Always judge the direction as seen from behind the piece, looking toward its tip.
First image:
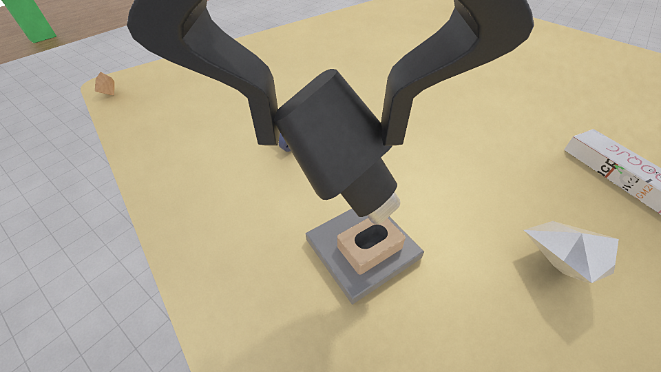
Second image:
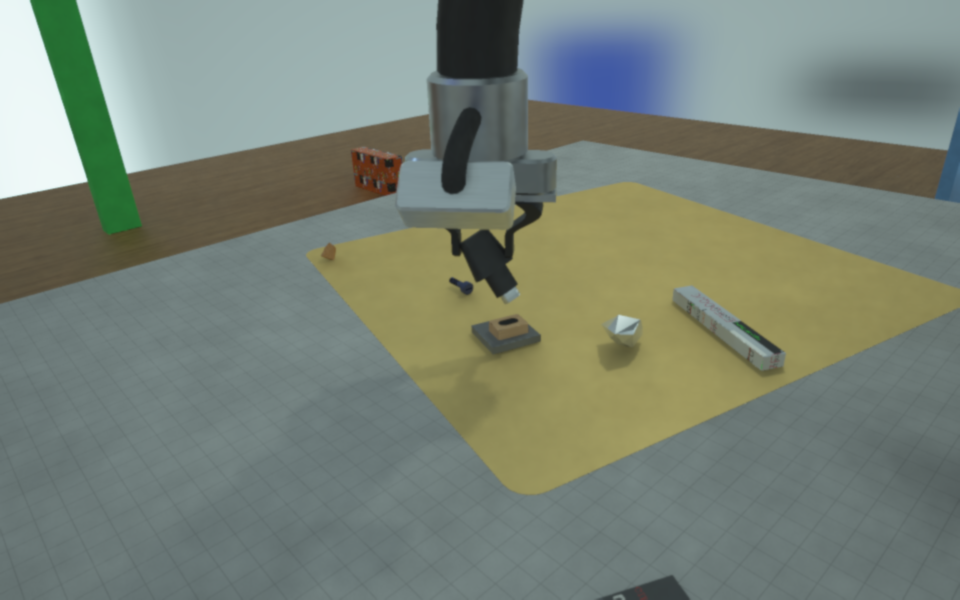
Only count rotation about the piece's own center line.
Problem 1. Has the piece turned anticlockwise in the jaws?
yes
